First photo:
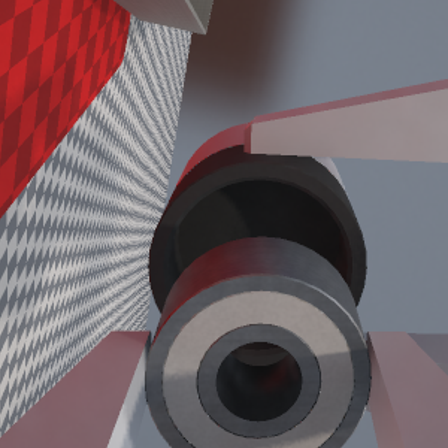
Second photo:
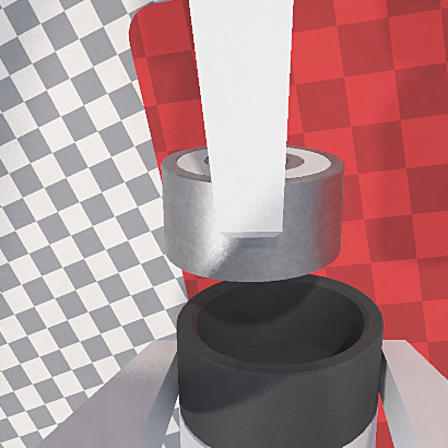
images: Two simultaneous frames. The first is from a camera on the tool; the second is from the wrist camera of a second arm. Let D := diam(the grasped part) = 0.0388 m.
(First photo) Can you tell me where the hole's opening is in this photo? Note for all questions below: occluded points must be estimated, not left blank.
[258, 268]
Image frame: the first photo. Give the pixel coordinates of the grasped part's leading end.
[260, 331]
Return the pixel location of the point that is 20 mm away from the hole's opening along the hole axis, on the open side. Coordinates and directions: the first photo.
[257, 306]
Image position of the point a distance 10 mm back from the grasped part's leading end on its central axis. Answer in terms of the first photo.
[259, 355]
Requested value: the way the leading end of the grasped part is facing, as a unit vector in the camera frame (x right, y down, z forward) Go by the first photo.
[-0.07, -0.17, 0.98]
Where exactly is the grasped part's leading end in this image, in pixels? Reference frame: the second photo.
[254, 244]
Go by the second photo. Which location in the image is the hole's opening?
[281, 313]
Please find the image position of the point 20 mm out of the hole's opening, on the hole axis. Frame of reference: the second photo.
[282, 233]
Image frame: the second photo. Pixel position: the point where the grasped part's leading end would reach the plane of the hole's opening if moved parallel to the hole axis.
[254, 315]
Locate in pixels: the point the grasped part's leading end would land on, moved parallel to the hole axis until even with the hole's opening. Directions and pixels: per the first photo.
[261, 295]
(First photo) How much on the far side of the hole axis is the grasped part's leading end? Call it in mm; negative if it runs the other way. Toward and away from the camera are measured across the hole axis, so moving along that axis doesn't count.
6.3
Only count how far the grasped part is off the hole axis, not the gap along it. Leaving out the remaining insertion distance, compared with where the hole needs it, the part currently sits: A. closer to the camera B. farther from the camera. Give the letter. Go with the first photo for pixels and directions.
B
